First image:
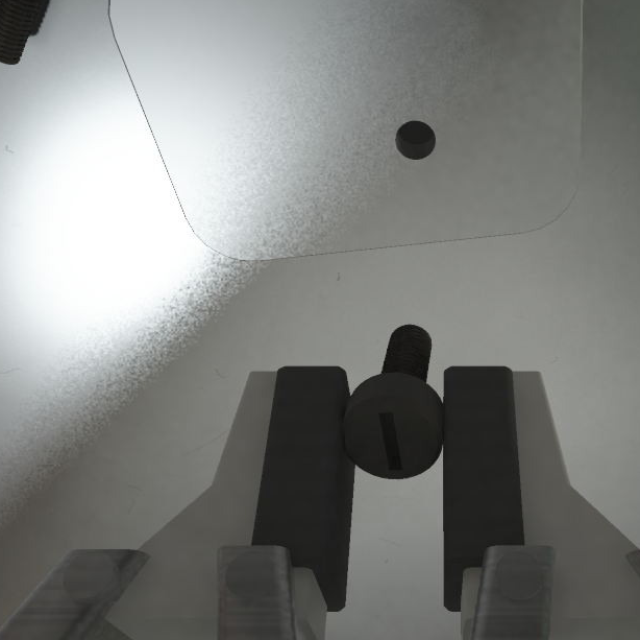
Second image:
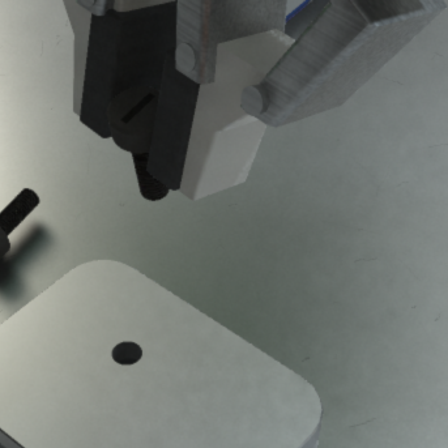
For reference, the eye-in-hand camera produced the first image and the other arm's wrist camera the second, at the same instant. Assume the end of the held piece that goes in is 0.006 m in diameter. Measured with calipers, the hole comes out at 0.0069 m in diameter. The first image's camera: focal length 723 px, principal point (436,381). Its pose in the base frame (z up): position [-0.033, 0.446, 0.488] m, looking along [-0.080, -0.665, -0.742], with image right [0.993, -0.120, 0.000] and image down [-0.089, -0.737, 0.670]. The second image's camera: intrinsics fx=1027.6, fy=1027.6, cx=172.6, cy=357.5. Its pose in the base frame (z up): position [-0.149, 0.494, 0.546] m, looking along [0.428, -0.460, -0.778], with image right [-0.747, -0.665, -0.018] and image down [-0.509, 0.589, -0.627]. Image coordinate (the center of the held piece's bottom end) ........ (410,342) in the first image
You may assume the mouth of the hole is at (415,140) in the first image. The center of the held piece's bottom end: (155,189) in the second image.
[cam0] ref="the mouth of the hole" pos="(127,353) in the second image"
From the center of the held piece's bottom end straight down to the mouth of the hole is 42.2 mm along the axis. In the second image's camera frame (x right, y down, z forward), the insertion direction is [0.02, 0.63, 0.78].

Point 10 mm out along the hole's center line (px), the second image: (124,323)
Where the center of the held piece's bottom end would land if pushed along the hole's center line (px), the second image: (160,329)
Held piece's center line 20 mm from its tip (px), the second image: (140,119)

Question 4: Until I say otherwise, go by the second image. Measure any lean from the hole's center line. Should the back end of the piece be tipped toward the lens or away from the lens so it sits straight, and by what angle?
Away from the lens, 10°

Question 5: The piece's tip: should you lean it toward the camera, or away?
toward
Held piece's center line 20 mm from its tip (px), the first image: (394,426)

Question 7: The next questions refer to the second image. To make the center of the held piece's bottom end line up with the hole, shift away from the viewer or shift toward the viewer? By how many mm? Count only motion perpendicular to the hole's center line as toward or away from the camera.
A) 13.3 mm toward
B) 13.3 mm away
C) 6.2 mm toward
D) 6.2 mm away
C
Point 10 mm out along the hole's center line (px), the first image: (414,167)
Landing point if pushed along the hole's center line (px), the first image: (416,194)

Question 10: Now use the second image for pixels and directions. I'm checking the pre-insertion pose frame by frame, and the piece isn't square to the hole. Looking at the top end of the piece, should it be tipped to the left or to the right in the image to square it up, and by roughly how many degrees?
To the right, about 6°

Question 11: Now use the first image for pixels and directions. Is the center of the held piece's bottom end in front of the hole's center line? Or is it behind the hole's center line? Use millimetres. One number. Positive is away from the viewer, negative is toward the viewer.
10.1

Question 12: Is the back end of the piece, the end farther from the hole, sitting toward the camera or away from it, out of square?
Toward the camera

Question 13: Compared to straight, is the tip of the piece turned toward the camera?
No
